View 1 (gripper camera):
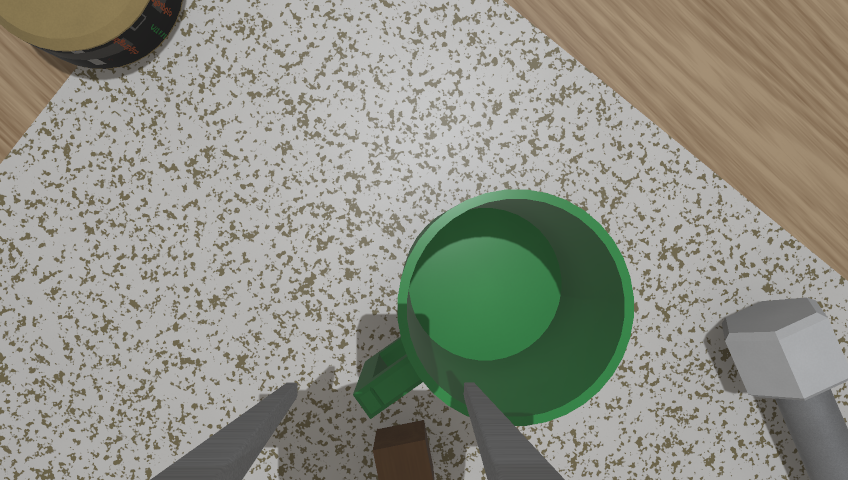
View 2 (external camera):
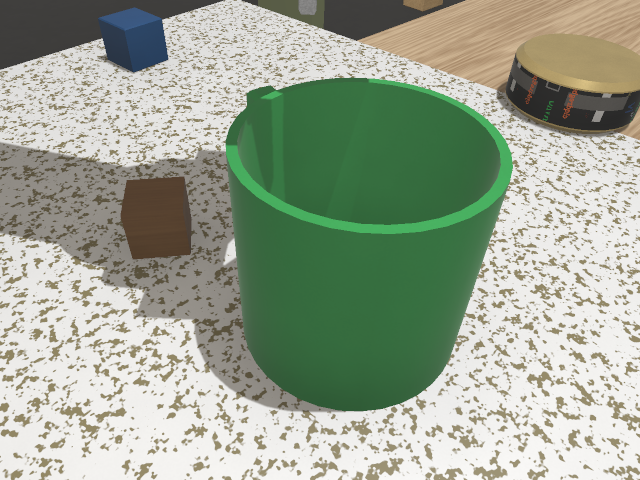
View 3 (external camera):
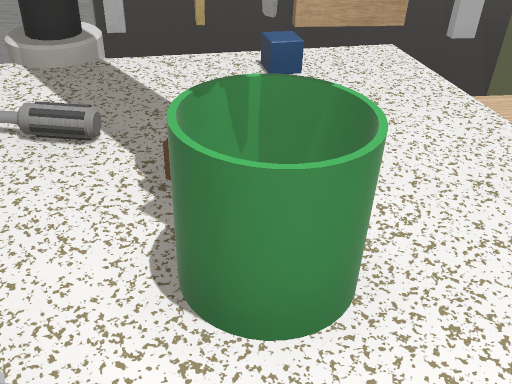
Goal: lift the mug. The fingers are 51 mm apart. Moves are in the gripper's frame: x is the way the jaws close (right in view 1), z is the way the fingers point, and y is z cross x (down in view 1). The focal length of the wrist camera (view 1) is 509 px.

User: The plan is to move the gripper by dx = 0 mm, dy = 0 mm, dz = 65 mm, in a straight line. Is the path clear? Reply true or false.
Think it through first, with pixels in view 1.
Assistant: Path of the gripper's tip: [380, 389] to [390, 342]
Height above the table: 115 mm to 49 mm
Nothing is in the way.
Answer: true

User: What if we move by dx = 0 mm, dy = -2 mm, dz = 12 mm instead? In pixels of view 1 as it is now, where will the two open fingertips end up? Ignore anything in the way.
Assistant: [305, 372] and [460, 372]
